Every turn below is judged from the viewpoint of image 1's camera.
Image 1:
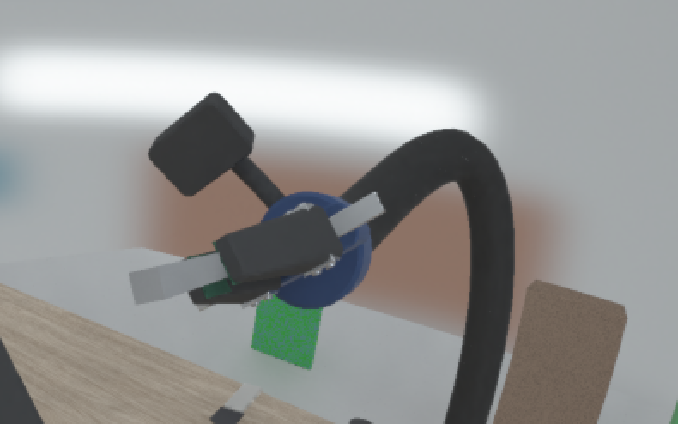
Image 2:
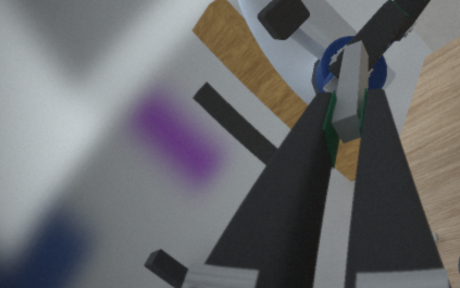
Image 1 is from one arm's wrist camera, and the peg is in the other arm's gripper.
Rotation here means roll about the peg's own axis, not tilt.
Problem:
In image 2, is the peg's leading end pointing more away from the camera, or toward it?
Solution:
away
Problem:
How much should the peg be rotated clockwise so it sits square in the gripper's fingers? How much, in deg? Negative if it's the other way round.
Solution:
-16
